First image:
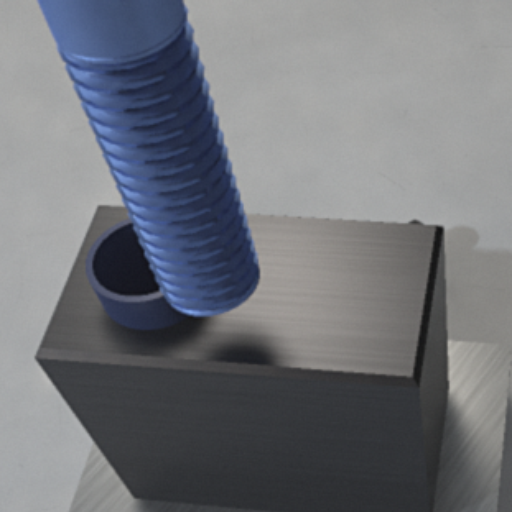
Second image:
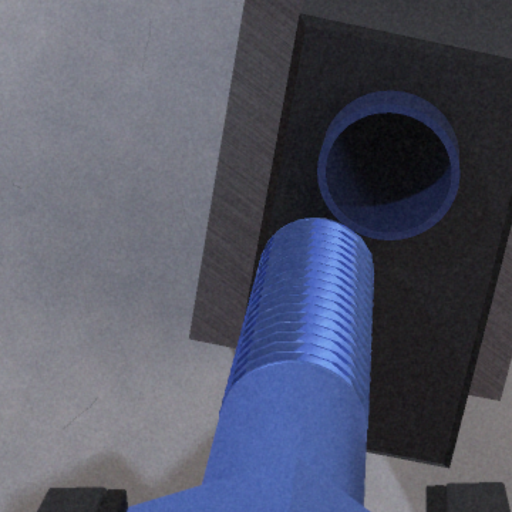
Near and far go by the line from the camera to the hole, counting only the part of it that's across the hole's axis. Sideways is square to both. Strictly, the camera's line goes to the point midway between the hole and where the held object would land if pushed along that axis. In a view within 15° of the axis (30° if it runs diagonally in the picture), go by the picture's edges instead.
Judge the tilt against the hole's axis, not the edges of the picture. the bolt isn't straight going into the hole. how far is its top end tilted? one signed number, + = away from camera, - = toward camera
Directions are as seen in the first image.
+2°
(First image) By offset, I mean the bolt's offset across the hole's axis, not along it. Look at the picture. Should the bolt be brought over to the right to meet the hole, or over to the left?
left
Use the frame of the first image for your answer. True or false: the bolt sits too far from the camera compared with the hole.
False
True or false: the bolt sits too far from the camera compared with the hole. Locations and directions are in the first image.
False
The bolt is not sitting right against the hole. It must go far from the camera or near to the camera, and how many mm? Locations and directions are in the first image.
Far from the camera, by 17 mm.
